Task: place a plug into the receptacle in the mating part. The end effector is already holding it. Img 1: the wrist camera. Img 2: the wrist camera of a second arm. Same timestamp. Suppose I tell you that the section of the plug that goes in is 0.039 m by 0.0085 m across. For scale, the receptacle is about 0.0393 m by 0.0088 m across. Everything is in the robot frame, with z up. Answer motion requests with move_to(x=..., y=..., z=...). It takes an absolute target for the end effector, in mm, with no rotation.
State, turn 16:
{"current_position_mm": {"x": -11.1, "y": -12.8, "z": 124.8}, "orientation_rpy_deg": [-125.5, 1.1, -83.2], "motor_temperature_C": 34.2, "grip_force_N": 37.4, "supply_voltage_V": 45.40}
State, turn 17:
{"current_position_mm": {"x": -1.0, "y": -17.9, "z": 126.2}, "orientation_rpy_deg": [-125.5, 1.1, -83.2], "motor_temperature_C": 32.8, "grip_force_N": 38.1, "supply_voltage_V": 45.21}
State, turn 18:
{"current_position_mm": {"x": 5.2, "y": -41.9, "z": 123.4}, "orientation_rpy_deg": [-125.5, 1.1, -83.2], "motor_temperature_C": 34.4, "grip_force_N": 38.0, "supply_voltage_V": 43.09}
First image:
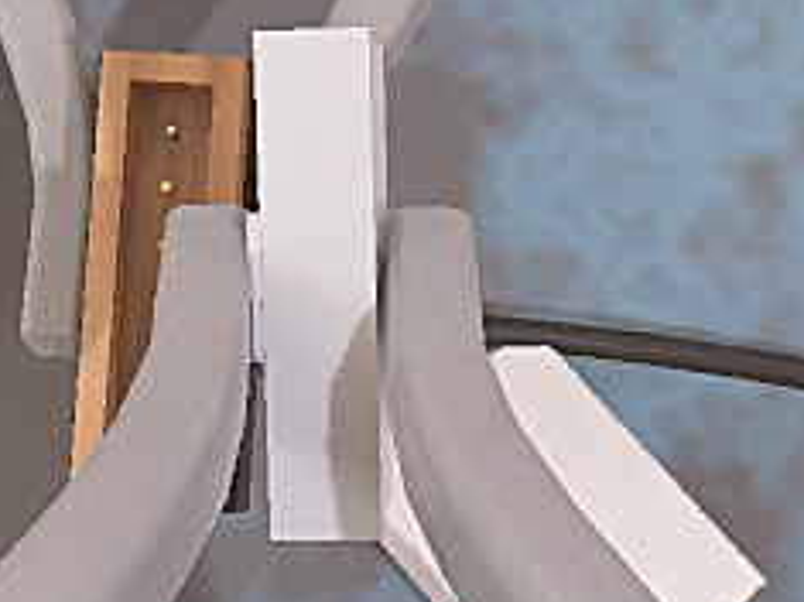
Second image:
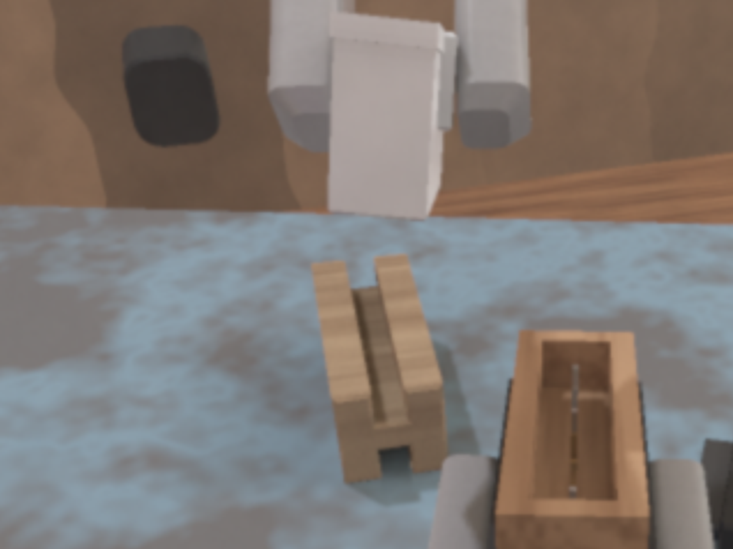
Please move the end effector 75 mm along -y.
move_to(x=5.2, y=-116.9, z=123.4)
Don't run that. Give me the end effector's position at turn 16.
{"x": -11.1, "y": -12.8, "z": 124.8}
